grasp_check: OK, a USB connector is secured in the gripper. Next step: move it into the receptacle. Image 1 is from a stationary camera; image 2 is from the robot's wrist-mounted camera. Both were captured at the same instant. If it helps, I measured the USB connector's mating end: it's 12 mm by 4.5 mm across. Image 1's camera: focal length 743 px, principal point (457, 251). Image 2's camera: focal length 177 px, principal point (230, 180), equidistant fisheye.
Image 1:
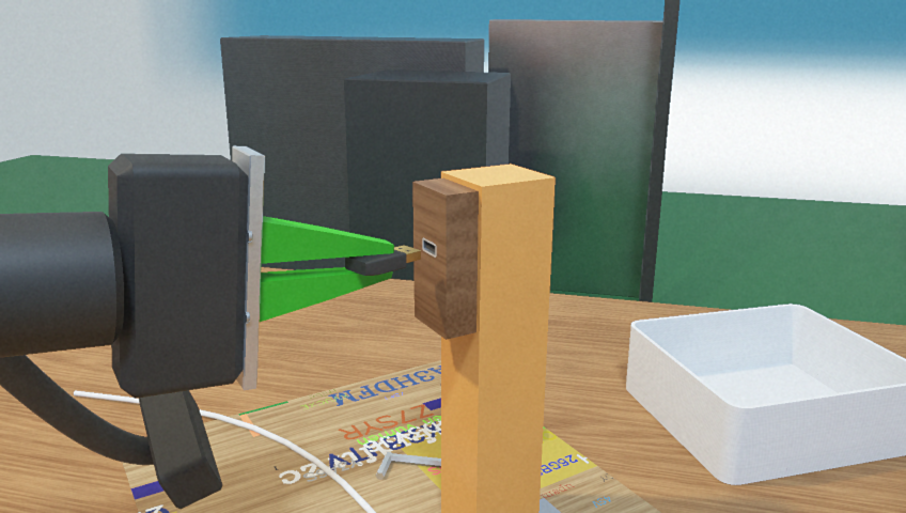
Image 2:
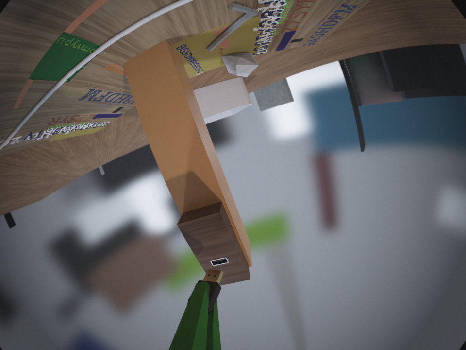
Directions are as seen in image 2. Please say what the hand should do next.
Swing the USB connector's rear end 15 deg to the right and 11 deg nearer to the camera, pivoting on its tip. Shift the USB connector 0.2 cm to the right and 0.1 cm nearer to the camera. Then guide it straight in.
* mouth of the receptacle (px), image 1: (429, 247)
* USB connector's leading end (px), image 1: (412, 252)
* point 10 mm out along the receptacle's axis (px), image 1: (411, 250)
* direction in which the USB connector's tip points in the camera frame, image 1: [0.66, -0.17, 0.73]
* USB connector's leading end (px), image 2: (215, 271)
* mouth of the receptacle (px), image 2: (219, 261)
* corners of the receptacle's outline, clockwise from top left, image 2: (211, 261), (225, 258), (227, 262), (213, 265)
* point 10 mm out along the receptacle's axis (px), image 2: (218, 270)
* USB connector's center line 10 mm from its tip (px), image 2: (210, 281)
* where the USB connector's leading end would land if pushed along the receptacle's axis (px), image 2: (216, 262)
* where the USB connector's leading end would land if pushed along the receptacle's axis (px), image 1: (431, 249)
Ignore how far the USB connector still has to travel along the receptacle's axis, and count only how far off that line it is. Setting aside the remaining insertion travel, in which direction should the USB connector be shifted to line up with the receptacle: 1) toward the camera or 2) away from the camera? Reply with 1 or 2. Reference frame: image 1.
2
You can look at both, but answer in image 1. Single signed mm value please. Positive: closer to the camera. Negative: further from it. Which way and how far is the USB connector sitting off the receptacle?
2
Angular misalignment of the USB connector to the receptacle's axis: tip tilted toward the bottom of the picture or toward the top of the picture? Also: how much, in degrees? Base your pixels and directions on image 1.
3 deg up
